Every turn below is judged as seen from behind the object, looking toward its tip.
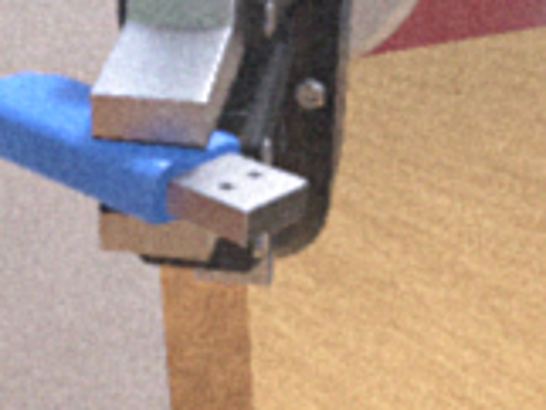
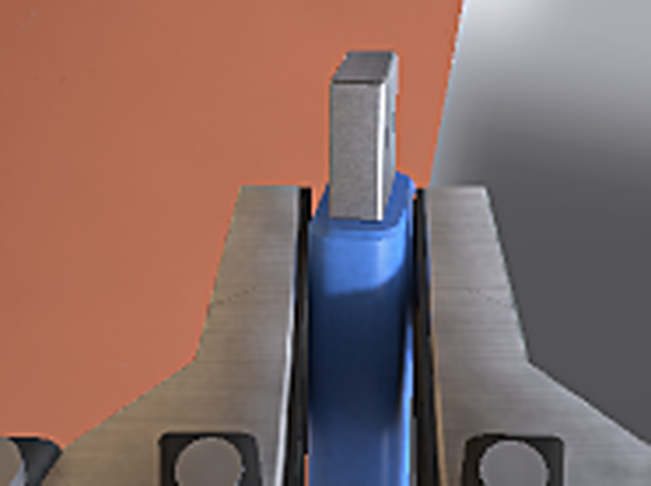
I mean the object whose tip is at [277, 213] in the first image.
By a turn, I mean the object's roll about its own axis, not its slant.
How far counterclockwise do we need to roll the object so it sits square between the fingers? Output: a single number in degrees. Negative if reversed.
-6.6
